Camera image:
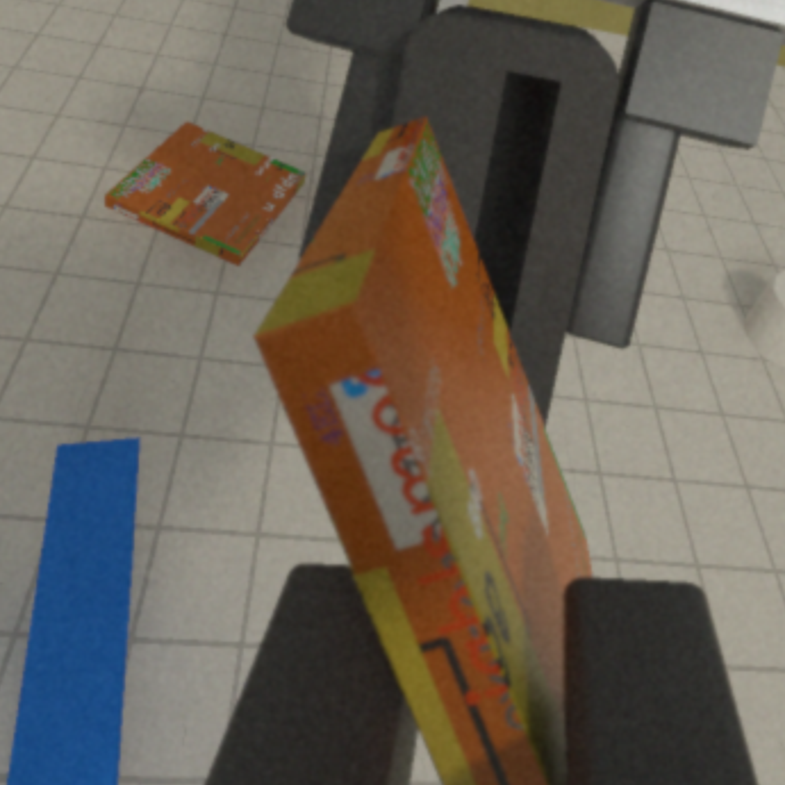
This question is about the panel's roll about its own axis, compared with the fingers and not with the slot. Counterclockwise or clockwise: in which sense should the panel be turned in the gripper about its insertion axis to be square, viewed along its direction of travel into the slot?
Clockwise
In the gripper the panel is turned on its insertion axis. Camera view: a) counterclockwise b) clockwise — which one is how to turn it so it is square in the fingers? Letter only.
b
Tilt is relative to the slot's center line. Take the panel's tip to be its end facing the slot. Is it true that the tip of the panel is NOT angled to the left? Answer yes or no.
no
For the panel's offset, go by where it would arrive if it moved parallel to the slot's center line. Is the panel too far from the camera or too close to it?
Too far from the camera, by 2.8 mm.
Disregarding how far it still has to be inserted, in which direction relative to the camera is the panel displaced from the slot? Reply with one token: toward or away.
away
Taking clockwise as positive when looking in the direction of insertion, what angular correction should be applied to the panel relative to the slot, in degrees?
30.8°
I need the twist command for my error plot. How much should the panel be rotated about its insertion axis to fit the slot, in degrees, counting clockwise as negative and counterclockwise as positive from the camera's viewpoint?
-30.8°
